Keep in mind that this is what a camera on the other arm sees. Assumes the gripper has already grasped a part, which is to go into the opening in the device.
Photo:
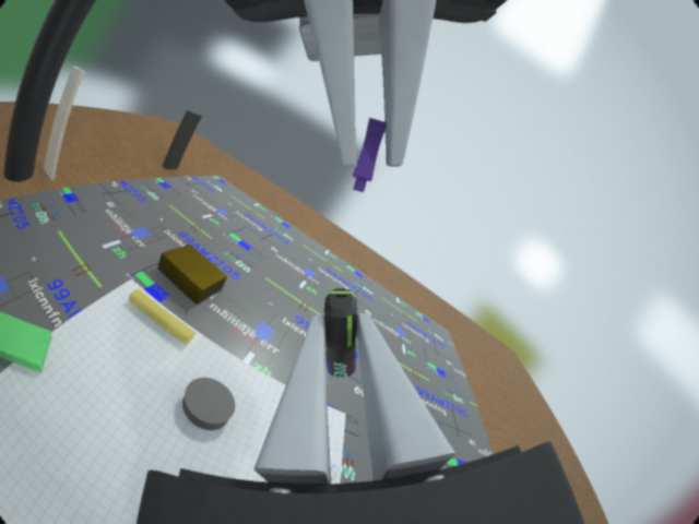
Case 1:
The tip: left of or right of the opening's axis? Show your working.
Tip at (358, 191), opening at (341, 296)
Gap along the axis ≈ 44.5 mm
Pushed straight in, it lands at (356, 299)
Its miss has a component of 15.1 px right
Scale that way ≈ 2.36 px/mm
Offset = 15.1 / 2.36 = 6.4 mm
Final answer: right

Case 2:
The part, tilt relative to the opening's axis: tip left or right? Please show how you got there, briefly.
Tip at (358, 191)
20 mm back along its center line: (372, 141)
If it were straight, that would be at (358, 137)
The difference has a component of 14.2 px right
At about 2.74 px/mm, that's 14.2 / 2.74 = 5.2 mm
Its tail end leans asin(5.2 / 20) = 15° that way, so its tip points left
Final answer: left

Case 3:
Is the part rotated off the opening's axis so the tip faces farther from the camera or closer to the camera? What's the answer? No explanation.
closer
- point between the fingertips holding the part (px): (371, 165)
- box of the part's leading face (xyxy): [352, 189, 363, 192]
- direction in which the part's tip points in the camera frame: [-0.27, 0.95, 0.14]
